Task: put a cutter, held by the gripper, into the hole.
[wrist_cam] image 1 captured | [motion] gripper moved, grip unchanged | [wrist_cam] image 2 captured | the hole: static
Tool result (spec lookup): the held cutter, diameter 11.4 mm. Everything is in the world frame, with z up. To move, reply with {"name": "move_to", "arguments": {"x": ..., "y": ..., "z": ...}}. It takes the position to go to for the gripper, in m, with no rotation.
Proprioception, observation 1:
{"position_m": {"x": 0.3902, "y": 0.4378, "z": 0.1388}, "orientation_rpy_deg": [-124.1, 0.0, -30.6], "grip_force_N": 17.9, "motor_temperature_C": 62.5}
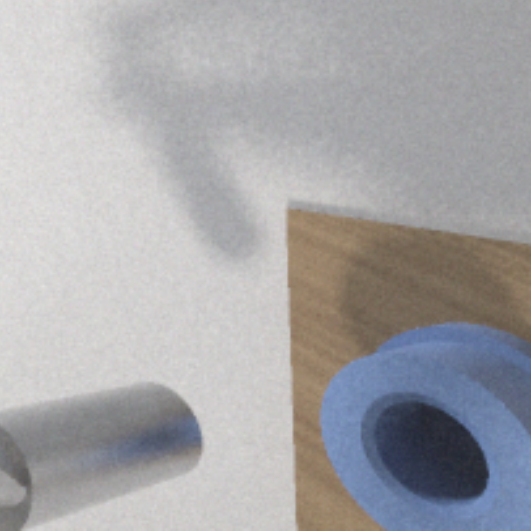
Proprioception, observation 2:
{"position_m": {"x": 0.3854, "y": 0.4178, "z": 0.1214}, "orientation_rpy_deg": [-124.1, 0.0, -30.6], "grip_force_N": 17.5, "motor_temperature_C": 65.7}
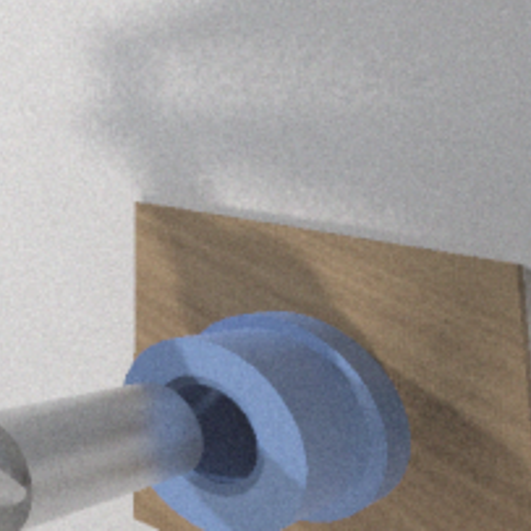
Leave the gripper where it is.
{"name": "move_to", "arguments": {"x": 0.3854, "y": 0.4178, "z": 0.1214}}

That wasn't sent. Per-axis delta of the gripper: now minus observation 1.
{"x": -0.0048, "y": -0.0200, "z": -0.0174}

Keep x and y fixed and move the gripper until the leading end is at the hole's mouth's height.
{"name": "move_to", "arguments": {"x": 0.3854, "y": 0.4178, "z": 0.1181}}
